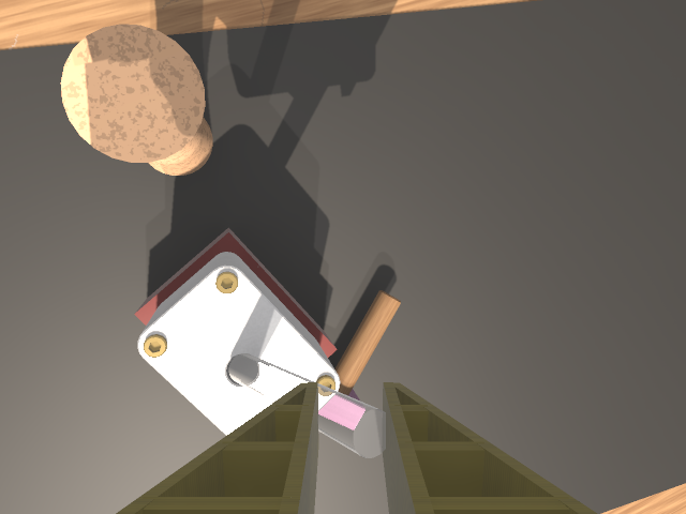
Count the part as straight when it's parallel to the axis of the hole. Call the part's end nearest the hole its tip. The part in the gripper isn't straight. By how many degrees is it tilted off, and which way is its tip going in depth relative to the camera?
6°, tip away from the camera
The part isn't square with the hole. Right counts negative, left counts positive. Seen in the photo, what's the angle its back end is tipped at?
-20°
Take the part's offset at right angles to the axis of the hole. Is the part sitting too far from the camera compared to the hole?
No
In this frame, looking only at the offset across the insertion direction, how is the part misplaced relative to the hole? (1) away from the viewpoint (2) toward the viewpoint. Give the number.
2
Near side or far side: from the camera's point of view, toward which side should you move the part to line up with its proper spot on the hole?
Far side
